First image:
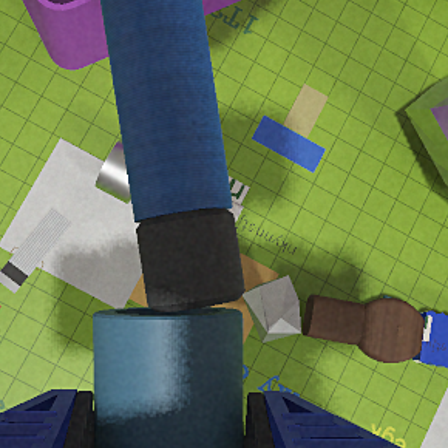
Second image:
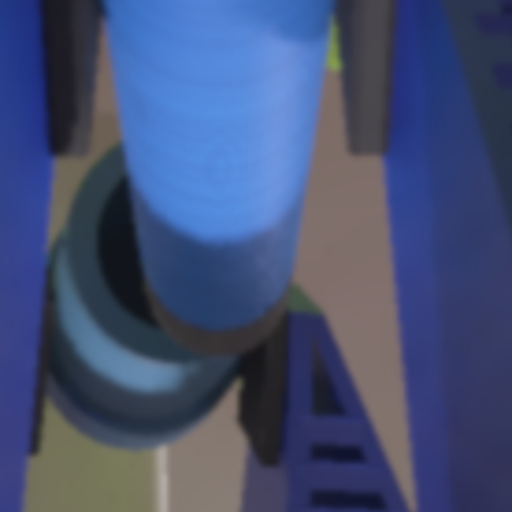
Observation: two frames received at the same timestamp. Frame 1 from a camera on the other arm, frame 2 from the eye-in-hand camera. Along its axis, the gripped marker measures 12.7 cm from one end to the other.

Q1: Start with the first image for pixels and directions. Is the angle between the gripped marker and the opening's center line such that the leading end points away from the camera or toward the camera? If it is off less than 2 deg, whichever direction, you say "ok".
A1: ok
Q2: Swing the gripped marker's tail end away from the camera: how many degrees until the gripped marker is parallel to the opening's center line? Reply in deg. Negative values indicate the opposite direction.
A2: +0.5
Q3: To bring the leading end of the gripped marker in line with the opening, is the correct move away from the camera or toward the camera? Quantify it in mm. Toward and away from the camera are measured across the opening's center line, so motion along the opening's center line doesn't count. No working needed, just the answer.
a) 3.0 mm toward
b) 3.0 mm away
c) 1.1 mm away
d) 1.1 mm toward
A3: b
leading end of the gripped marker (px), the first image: [197, 305]
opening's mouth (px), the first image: [168, 310]
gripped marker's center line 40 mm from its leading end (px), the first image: [153, 19]
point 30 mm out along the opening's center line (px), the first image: [165, 102]
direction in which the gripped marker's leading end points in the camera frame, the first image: [0.15, 0.99, 0.04]
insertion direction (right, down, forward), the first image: [0.01, 1.00, 0.03]
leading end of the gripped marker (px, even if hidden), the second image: [218, 276]
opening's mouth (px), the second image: [175, 240]
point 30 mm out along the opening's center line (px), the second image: [219, 145]
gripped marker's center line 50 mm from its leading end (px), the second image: [218, 104]
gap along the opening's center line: 1.0 mm
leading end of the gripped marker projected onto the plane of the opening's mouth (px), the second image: [217, 278]
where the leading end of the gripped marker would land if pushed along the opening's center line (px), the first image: [197, 312]
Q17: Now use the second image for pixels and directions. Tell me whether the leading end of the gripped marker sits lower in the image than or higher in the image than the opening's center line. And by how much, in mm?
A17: lower, 3.2 mm
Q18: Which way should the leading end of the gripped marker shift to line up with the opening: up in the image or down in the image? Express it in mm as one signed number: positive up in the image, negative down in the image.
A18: +3.2
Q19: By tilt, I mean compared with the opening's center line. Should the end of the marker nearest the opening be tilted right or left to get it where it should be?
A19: left
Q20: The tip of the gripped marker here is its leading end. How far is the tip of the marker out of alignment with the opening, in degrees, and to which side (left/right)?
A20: 8.1 degrees, right
